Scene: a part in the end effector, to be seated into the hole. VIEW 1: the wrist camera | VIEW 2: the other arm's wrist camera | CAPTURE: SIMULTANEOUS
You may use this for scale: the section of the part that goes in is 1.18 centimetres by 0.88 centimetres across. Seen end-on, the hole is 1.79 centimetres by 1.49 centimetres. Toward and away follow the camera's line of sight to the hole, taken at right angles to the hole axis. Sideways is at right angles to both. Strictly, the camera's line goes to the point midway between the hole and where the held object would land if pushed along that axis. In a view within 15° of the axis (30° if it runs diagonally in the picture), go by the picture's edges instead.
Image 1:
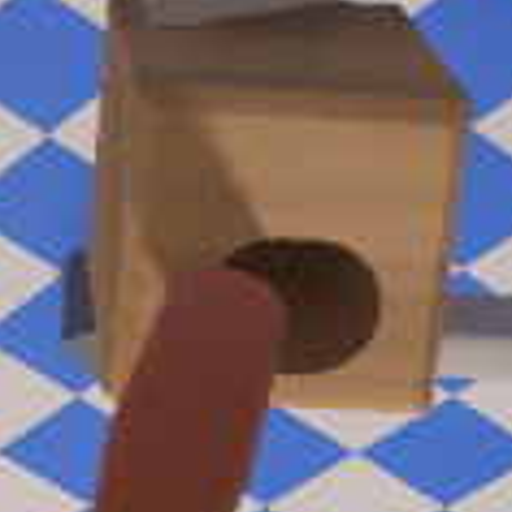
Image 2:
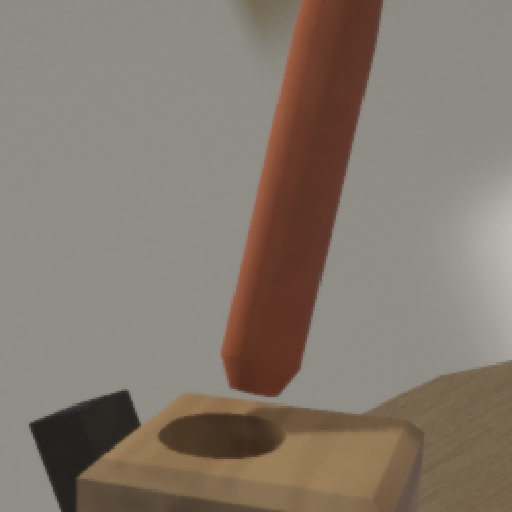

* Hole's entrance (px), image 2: x=222, y=434
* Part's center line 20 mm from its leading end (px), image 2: x=289, y=236
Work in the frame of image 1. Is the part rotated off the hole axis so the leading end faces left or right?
Right
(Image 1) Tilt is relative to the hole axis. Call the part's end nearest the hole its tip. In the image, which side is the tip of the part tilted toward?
Right
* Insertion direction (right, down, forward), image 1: [0.02, -0.30, 0.95]
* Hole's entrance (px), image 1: x=292, y=306
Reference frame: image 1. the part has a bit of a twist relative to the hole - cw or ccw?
cw
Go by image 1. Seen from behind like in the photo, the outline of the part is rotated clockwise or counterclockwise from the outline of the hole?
clockwise
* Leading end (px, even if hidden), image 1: x=228, y=301
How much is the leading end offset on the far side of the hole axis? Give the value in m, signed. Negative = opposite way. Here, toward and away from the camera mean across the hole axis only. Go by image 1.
-0.004
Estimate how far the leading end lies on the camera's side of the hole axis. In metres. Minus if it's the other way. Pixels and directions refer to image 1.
+0.004
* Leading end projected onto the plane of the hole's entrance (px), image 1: x=223, y=286
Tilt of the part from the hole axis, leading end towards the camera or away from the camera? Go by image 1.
Away
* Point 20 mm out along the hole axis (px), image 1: x=326, y=394
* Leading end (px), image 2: x=253, y=392
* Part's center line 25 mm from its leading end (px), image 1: x=204, y=376
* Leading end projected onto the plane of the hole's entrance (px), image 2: x=252, y=419
